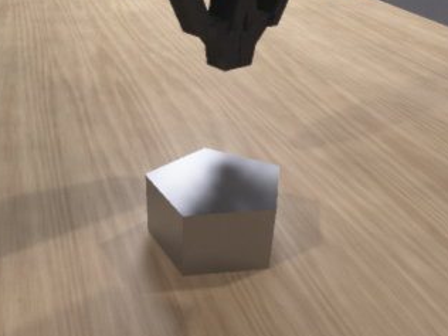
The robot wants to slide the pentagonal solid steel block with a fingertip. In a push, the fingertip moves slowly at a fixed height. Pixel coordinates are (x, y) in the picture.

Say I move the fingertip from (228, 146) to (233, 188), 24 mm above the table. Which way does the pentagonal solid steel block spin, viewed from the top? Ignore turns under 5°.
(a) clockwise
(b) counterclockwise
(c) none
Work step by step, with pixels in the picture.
In the picture, it goes mostly down.
The center of mass is at (216, 210). Projected to the push's height, it's at (216, 195).
The push's line passes right of the center of mass.
Pushing down, right of the center of mass, turns it clockwise.
Answer: a
